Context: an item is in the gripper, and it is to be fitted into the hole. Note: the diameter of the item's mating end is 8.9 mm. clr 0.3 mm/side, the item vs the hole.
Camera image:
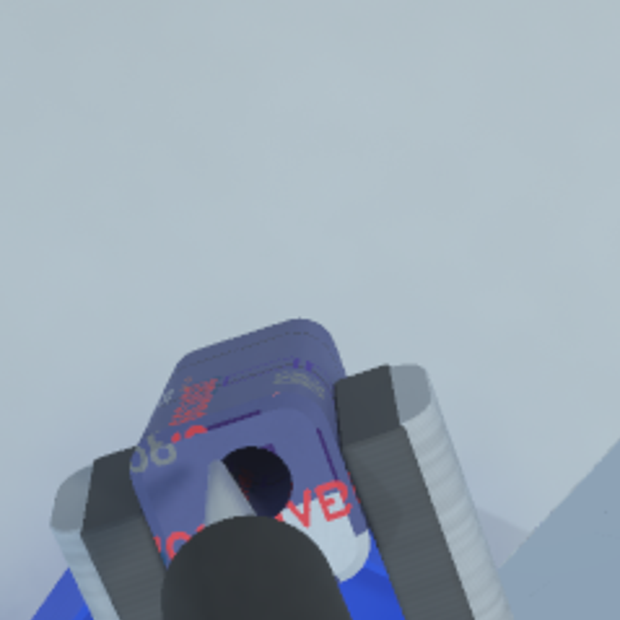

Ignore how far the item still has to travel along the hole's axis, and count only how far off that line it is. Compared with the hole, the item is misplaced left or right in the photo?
Left

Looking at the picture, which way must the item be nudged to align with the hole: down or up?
Down

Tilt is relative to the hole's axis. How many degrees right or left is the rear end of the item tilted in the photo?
7.5° right.

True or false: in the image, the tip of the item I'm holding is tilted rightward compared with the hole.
False

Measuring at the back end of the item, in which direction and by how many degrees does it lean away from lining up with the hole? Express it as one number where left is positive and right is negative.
-7.5°
